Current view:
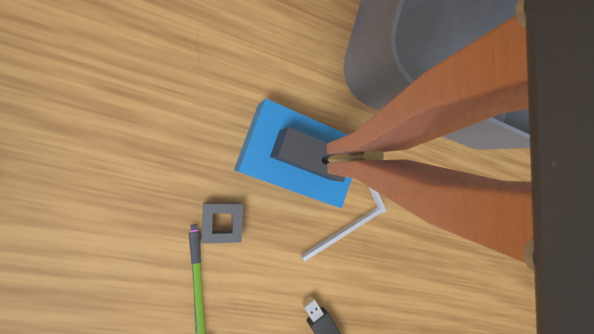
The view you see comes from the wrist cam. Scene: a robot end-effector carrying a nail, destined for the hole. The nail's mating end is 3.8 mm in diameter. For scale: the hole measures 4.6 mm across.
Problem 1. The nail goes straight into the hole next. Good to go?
Yes. It's lined up and straight, so slide it straight in.
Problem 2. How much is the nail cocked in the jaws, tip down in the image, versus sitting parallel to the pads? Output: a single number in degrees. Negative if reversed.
0
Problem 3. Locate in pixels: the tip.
[328, 159]
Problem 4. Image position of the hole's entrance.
[325, 160]
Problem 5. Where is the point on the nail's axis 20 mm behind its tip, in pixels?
[344, 158]
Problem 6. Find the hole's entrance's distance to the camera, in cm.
17.4 cm
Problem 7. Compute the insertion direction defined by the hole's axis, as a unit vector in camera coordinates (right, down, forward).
[-0.31, -0.02, 0.95]
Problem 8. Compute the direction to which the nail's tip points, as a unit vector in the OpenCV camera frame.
[-0.30, 0.02, 0.95]
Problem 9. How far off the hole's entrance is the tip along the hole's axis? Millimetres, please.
3 mm
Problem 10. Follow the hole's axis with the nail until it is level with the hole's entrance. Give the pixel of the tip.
[325, 159]
